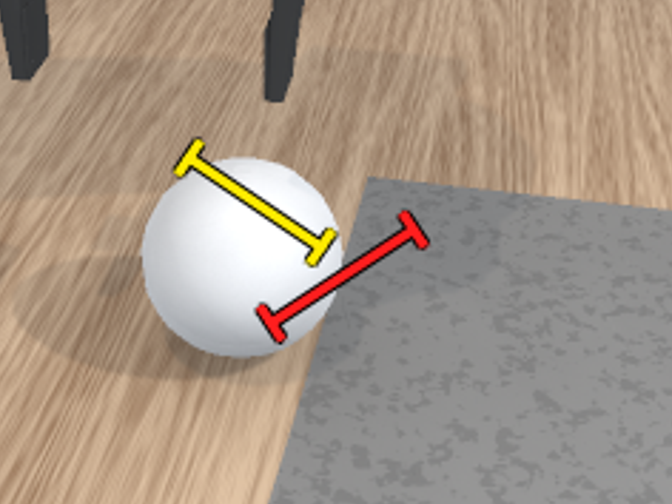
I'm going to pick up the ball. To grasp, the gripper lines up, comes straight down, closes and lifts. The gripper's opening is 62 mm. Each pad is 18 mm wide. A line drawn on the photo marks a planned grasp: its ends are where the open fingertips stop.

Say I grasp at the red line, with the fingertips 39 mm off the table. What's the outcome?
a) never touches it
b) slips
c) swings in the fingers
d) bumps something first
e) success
a
